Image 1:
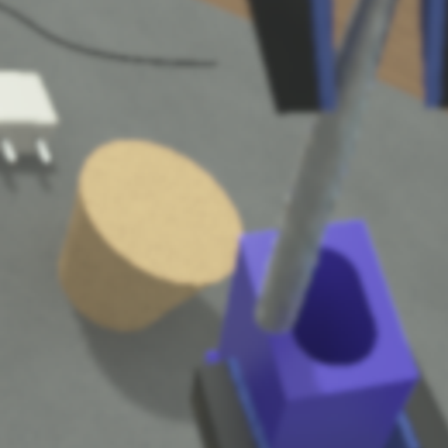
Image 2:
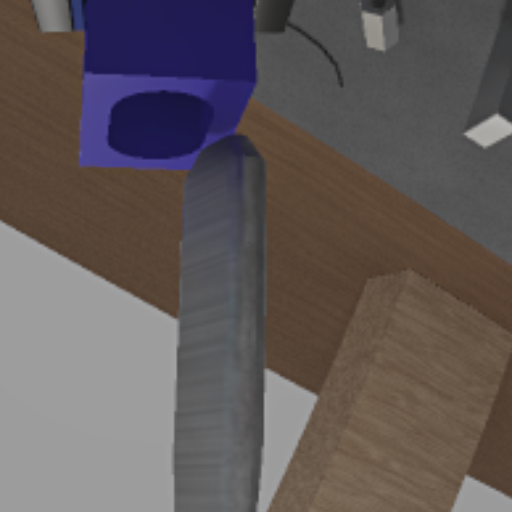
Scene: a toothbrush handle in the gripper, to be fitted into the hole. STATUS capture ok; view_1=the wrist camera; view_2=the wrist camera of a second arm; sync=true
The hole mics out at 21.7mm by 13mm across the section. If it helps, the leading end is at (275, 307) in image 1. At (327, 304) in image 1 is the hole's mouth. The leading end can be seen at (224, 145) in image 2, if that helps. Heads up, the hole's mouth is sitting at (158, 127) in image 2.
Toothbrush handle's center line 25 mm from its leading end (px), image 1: (309, 202)
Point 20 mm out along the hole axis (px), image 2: (158, 278)
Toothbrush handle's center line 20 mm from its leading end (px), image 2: (221, 297)
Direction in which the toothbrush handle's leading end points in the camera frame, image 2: [0.05, -0.95, 0.32]
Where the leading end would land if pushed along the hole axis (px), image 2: (224, 129)
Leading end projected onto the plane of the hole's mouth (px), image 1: (273, 315)

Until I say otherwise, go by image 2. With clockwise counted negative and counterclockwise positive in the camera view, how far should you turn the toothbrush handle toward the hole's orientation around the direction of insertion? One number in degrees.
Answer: +26°

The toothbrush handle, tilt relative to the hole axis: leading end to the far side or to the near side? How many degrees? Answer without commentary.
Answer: 0°

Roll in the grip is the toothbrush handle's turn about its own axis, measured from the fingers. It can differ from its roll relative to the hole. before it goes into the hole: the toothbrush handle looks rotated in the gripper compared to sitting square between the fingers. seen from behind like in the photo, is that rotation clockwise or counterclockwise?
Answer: clockwise

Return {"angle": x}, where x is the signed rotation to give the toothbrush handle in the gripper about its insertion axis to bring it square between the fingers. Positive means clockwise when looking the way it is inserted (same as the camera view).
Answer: {"angle": -10}

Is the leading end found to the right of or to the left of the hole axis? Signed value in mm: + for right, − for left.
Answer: +8

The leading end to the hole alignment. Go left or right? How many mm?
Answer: 8 mm left

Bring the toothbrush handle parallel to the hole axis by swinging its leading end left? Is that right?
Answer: Yes

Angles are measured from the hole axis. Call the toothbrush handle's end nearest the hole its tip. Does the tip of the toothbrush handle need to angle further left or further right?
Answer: Further left

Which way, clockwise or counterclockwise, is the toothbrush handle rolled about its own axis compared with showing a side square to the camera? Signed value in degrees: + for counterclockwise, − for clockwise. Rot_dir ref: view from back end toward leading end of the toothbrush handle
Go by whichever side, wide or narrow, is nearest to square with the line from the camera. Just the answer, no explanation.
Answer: -35

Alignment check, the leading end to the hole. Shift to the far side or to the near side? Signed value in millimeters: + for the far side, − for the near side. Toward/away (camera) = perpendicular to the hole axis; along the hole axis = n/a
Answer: -1

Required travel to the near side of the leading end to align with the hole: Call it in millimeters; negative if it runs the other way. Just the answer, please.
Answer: +1

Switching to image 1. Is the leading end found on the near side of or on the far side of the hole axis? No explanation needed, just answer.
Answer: Near side

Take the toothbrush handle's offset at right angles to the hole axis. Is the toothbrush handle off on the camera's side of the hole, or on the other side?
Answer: the camera's side
